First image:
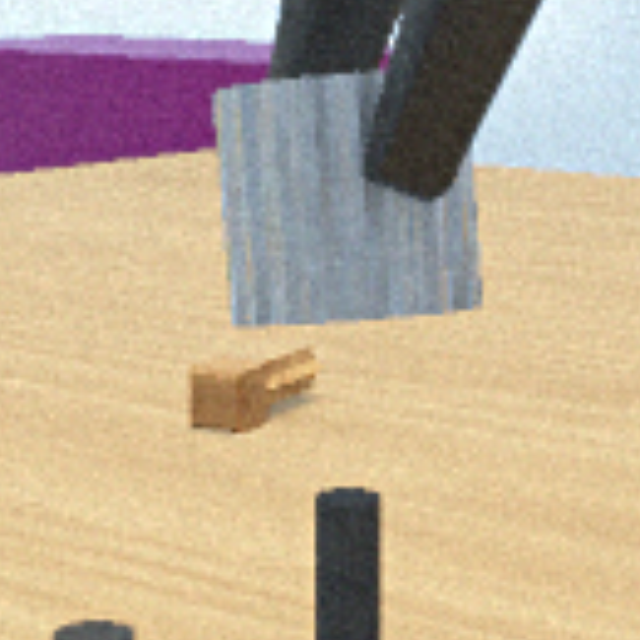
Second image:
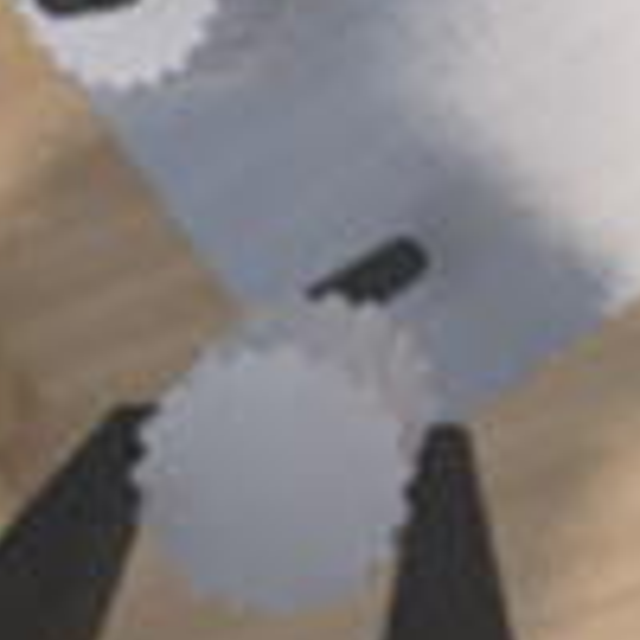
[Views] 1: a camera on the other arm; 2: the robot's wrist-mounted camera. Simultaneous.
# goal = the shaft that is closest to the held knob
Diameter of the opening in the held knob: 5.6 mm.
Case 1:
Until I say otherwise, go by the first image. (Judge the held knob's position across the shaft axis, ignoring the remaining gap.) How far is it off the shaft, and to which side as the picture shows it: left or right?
0.7 mm to the right

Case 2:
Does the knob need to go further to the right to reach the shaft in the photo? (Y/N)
N

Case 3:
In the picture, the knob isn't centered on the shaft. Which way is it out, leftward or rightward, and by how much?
Rightward, 0.7 mm

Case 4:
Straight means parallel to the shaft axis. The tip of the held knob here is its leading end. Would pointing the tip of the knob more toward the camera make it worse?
Yes

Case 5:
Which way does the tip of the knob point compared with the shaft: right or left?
Right

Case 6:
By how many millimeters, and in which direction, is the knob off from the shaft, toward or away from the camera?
7.2 mm away from the camera
